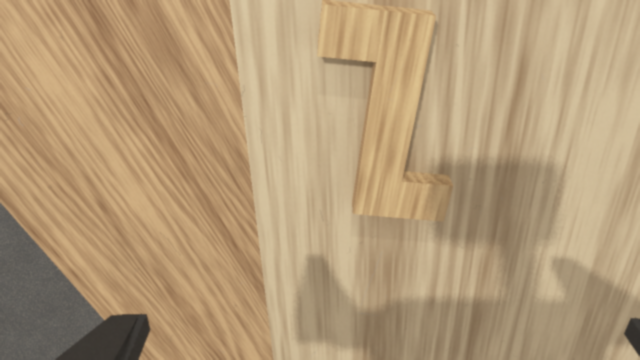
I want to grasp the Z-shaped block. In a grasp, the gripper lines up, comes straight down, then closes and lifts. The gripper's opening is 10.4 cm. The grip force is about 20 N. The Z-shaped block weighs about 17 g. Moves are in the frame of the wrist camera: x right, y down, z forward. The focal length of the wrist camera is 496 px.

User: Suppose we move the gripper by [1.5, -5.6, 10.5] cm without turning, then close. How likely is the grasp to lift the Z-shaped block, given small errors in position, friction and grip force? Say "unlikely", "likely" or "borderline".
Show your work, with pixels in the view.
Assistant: Open fingertips: [267, 121] and [510, 122]
Their height above the table: 0.7 cm
Way in: clear.
The fingers overlap it by 0.3 cm from their tips.
Width at the pads: 1.9 cm
Once gripped, the pads press on it about 5° from head-on.
Weight: about 17 g
Center of mass: [388, 121], 0.0 cm horizontally from the middle of where it's gripped
The pads can hold that.
Answer: likely
